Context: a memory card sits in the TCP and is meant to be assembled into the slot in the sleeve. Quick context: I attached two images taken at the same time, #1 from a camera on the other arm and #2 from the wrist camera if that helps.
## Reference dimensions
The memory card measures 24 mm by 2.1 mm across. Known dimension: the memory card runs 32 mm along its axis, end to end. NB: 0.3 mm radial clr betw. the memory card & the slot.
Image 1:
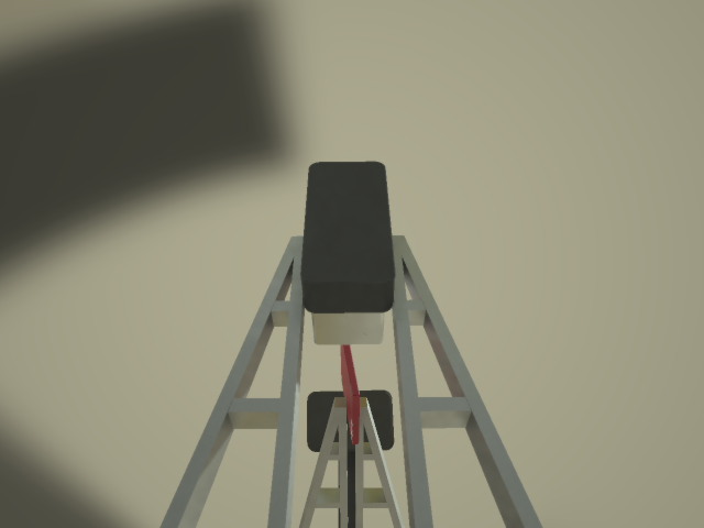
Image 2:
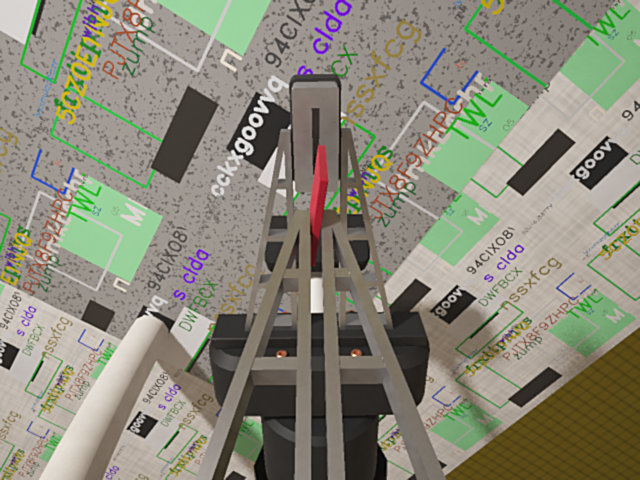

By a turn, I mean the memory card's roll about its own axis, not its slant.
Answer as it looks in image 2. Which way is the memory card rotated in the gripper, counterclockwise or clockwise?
Clockwise
